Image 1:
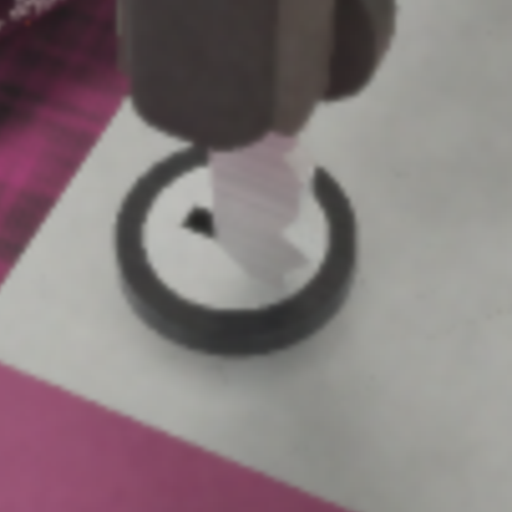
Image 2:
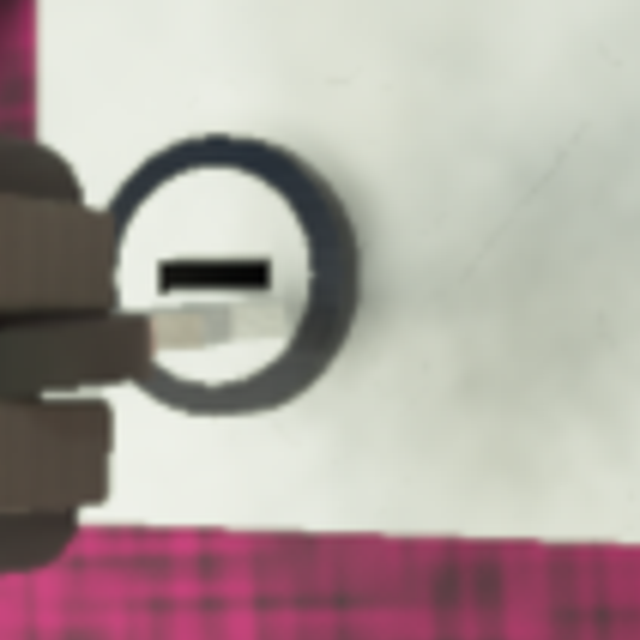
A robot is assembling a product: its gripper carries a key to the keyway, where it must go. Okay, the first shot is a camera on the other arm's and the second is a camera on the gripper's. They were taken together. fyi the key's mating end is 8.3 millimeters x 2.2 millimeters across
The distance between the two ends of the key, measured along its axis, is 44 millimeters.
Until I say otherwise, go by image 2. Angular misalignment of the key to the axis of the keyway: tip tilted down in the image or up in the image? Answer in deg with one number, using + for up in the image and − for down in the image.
4
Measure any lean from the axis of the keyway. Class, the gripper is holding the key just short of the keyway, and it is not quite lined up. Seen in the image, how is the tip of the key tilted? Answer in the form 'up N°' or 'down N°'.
up 4°
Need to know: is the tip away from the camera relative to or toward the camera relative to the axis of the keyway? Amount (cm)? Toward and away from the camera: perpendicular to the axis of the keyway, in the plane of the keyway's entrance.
0.45 cm toward
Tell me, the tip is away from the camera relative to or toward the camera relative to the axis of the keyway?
toward
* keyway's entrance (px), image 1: [235, 235]
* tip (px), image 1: [271, 272]
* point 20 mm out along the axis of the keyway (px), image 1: [236, 71]
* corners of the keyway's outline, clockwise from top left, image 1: [193, 204], [292, 243], [278, 266], [179, 226]
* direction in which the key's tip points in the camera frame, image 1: [0.07, 0.52, 0.85]
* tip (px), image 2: [264, 316]
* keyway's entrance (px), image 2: [212, 275]
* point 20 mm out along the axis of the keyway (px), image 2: [60, 265]
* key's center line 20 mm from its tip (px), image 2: [115, 335]
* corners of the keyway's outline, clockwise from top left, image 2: [155, 258], [270, 256], [270, 293], [155, 294]
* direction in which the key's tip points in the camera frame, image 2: [0.42, -0.06, 0.90]
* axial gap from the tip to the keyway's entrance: 0.12 cm
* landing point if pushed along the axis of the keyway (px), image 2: [272, 316]
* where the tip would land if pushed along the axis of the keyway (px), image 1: [271, 281]
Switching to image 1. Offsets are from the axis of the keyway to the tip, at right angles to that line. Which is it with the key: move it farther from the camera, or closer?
Move it farther from the camera, 4.4 mm.
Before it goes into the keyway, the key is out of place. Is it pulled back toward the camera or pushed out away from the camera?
Pulled back
